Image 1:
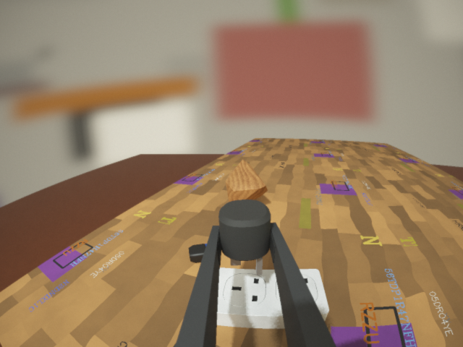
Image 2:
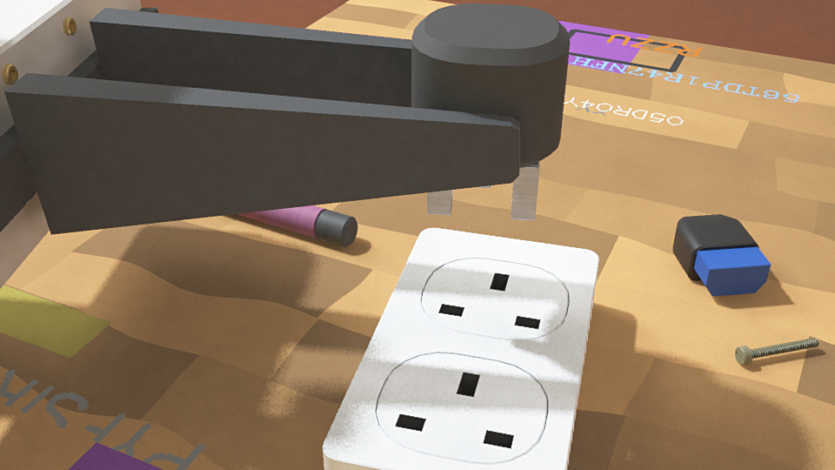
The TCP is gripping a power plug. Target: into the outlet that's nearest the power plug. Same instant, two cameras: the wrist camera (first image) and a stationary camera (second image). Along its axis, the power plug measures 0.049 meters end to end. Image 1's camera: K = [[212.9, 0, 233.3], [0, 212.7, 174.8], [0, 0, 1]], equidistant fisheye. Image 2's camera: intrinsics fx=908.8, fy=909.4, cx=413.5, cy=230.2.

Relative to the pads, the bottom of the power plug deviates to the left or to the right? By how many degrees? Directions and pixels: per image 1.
left, 1.0°

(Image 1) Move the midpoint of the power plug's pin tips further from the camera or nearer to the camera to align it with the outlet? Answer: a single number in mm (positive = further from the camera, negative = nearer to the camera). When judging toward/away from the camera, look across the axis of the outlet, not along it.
4.9

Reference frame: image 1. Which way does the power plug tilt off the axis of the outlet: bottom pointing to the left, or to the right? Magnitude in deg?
left, 0.5°

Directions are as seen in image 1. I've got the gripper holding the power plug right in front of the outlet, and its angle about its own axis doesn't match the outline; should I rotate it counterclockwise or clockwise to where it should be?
Rotate it 7.9° clockwise.

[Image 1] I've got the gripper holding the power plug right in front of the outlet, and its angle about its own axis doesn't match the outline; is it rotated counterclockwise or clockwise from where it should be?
It's rotated 7.9° counterclockwise from where it should be.
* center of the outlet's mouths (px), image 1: (244, 288)
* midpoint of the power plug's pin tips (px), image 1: (245, 263)
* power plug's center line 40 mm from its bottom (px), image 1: (244, 220)
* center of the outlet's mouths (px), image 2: (495, 296)
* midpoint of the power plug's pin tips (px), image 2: (483, 195)
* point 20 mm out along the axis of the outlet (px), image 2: (498, 240)
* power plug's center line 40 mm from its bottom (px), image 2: (489, 57)
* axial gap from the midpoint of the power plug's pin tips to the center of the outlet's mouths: 34.8 mm
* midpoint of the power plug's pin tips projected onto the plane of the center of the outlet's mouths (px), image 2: (478, 297)
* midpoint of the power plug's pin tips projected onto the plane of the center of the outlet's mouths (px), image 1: (246, 292)
